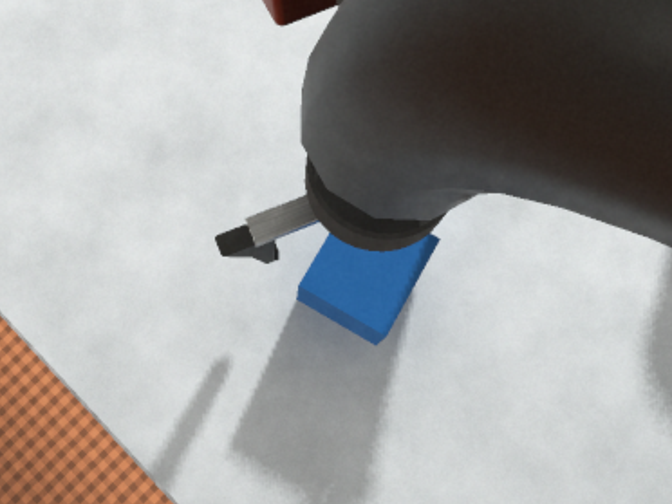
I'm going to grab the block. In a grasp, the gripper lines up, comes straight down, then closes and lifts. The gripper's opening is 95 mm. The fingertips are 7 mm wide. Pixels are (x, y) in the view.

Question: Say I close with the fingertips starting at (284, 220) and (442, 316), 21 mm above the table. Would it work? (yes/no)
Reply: yes
